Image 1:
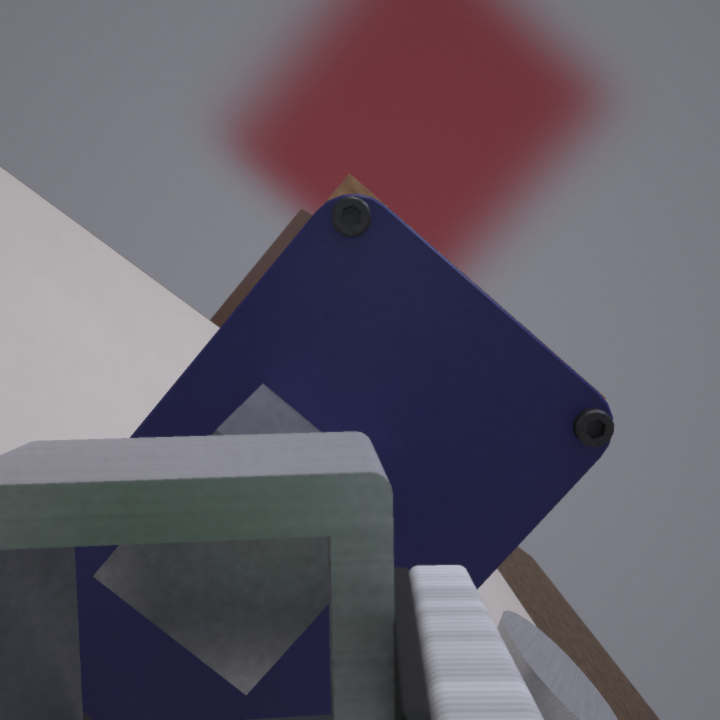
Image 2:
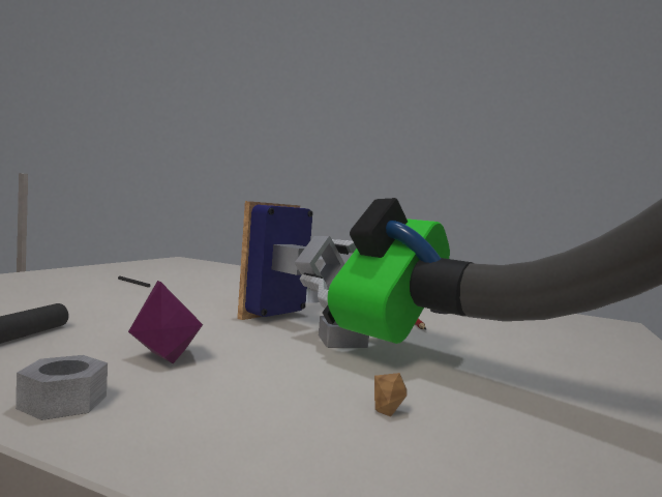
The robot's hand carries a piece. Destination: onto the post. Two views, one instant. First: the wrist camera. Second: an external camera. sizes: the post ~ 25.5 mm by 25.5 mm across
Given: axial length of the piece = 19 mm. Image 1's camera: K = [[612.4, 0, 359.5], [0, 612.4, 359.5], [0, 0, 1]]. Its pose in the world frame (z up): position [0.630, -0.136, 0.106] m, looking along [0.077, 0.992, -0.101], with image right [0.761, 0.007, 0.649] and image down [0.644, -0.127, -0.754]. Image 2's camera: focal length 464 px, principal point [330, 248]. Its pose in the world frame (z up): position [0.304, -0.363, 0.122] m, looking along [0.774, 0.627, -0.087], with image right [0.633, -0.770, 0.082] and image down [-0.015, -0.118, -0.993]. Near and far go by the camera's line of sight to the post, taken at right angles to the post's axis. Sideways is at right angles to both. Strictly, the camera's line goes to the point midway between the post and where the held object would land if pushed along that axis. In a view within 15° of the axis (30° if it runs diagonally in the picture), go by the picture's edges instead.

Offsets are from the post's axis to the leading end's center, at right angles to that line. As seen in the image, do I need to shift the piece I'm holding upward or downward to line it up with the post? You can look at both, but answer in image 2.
upward
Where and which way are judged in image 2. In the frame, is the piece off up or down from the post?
down
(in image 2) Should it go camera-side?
No.
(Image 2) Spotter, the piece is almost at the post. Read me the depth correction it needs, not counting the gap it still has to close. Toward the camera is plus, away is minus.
-0.7 mm
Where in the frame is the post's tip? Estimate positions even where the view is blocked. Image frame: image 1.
[231, 566]
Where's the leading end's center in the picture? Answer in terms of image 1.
[205, 603]
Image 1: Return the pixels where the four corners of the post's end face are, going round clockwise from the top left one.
[216, 429], [371, 556], [246, 695], [92, 576]
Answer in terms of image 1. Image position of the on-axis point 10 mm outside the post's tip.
[212, 607]
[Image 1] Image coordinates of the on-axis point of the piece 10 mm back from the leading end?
[186, 651]
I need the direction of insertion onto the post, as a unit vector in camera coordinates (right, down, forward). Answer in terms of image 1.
[0.01, -0.13, 0.99]
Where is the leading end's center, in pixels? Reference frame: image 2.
[313, 263]
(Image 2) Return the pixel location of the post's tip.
[306, 261]
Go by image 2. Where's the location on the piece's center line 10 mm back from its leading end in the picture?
[321, 263]
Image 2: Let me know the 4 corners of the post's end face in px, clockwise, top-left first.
[298, 248], [316, 248], [314, 273], [296, 275]
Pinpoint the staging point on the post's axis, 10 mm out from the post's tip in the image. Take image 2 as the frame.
[314, 262]
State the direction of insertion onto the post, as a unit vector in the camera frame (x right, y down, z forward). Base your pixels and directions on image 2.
[-0.77, -0.12, 0.63]
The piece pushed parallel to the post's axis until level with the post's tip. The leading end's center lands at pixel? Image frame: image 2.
[306, 262]
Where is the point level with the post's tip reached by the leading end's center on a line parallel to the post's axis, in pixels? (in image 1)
[223, 566]
